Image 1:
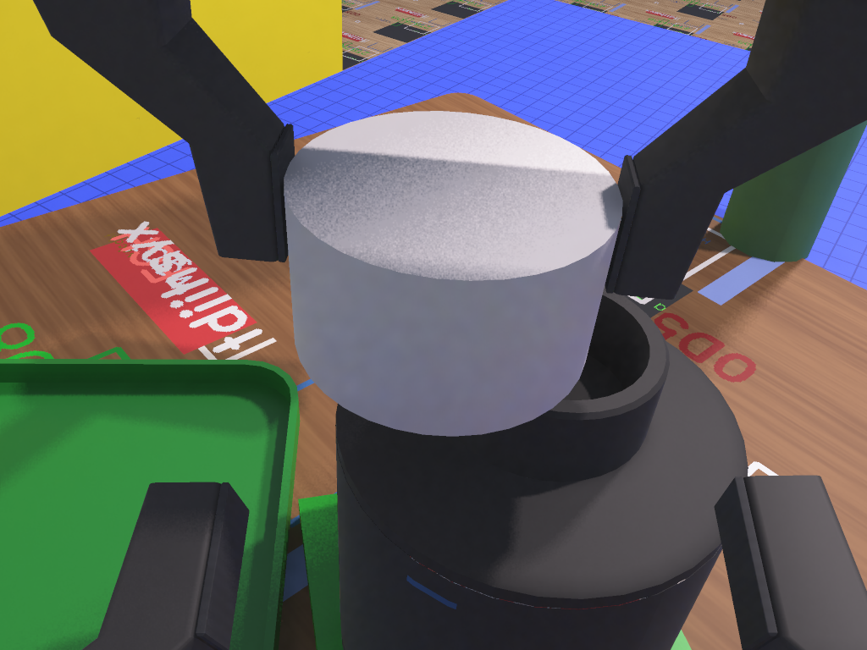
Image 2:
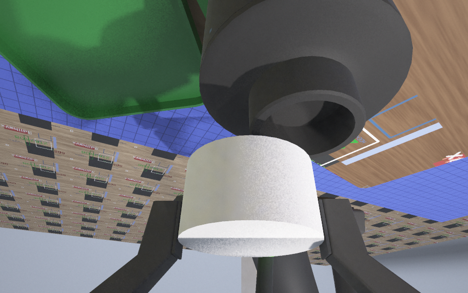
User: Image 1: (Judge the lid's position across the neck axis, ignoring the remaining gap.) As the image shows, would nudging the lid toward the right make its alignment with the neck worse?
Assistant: No
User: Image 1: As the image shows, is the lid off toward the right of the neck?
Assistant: No
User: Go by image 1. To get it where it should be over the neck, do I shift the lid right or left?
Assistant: right
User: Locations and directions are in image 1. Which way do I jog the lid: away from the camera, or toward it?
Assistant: away
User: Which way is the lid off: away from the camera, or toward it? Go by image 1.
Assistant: toward
